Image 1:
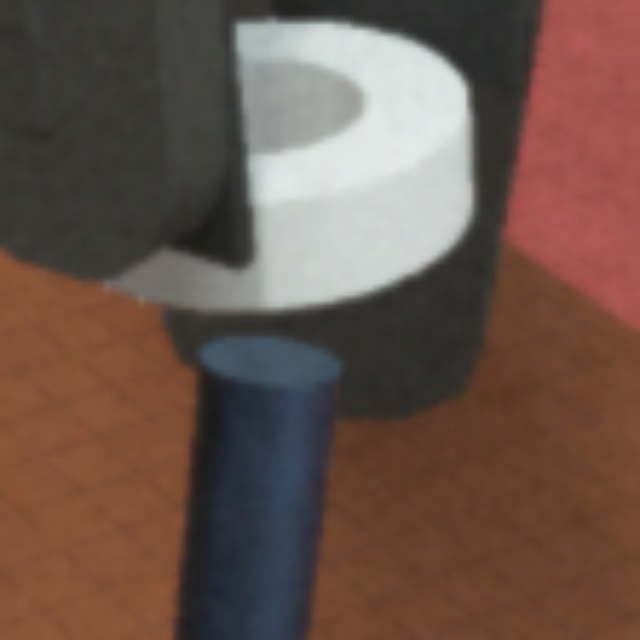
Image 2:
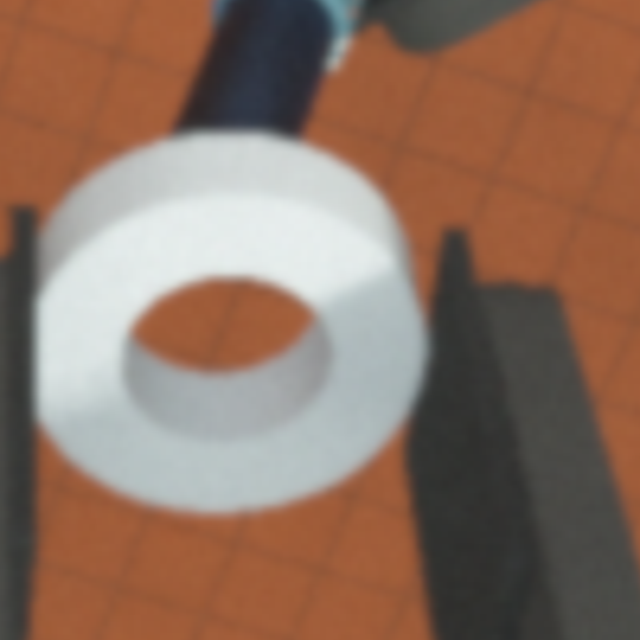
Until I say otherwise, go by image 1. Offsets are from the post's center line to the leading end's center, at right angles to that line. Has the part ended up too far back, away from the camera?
No
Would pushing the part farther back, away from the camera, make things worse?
No
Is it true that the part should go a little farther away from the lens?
Yes
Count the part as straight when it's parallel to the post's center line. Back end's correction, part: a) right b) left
a
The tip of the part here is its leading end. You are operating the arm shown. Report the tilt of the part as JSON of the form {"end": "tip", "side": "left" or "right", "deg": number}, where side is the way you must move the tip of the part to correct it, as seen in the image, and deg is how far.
{"end": "tip", "side": "left", "deg": 9.1}
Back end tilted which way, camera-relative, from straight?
Toward the camera.
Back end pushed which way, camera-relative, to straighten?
Away from the camera.
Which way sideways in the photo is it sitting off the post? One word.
left
